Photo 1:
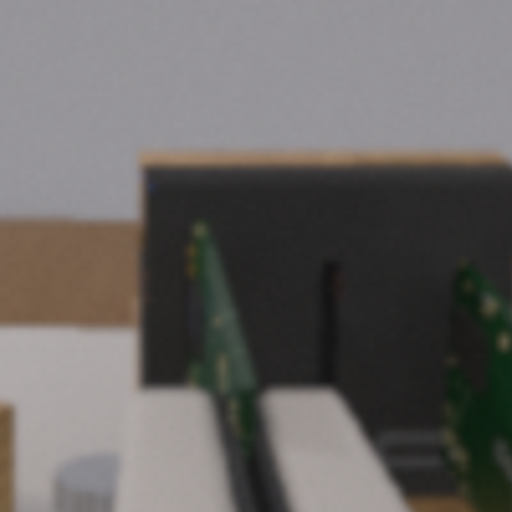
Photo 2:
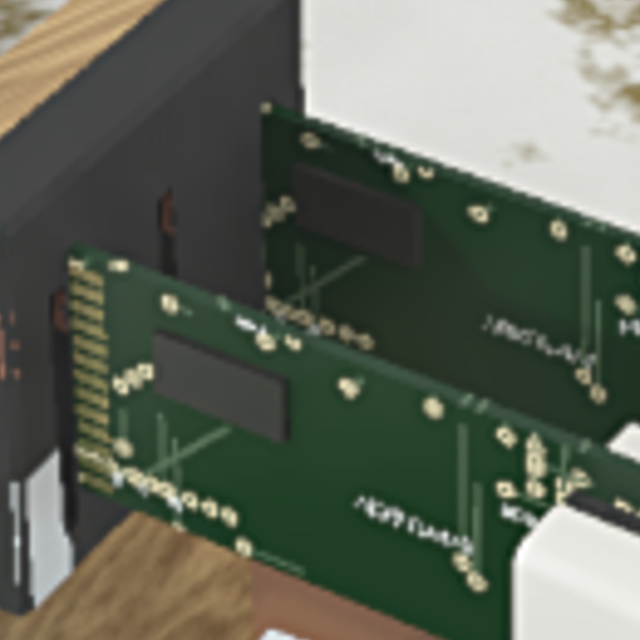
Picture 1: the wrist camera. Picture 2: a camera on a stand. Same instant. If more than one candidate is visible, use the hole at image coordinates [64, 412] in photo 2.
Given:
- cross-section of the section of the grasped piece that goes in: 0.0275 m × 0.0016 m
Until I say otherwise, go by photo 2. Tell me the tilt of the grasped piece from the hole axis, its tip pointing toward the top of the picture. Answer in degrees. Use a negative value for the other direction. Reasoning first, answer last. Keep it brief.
Tip at (76, 365)
30 mm back along its center line: (351, 476)
If it were straight, that would be at (351, 474)
The difference has a component of 1.8 px toward the bottom of the picture
At about 11.38 px/mm, that's 1.8 / 11.38 = 0.2 mm
Its tail end leans asin(0.2 / 30) = 0° that way
So: 0
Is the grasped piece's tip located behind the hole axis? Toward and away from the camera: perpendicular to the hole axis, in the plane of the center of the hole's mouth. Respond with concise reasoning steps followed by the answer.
Photo 2: tip at (76, 365), hole at (64, 412)
Photo 1: tip at (197, 322), hole at (195, 364)
Let g be the gap along the axis, d the offset away from photo 2's camera, and s the offset downward in photo 2
s ≈ -4.4 mm
In photo 2 it looks -0.6 mm out along the axis: 0.88 g + 0.48 d = -0.6
In photo 1 it looks -5.2 mm out along the axis: 0.32 g + 0.8 d + 0.51 s = -5.2
Solving: g = 1.7 mm, d = -4.4 mm
So: no
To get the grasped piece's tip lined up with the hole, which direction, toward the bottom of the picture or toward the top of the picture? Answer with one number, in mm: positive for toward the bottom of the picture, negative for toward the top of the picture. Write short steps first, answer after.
Tip at (76, 365), hole at (64, 412)
Gap along the axis ≈ 1.7 mm
Pushed straight in, it lands at (61, 359)
Its miss has a component of 48.4 px toward the top of the picture
Scale that way ≈ 10.95 px/mm
Offset = 48.4 / 10.95 = 4.4 mm
So: 4.4
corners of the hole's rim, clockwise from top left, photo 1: (188, 260), (207, 260), (202, 463), (184, 463)
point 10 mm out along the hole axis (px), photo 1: (200, 388)
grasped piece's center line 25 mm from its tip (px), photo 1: (211, 386)
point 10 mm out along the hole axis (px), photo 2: (152, 448)
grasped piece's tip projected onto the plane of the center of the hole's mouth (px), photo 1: (196, 319)
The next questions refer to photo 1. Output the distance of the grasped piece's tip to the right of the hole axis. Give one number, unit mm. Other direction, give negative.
1.4
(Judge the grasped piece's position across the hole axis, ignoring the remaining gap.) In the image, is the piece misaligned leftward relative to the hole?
No
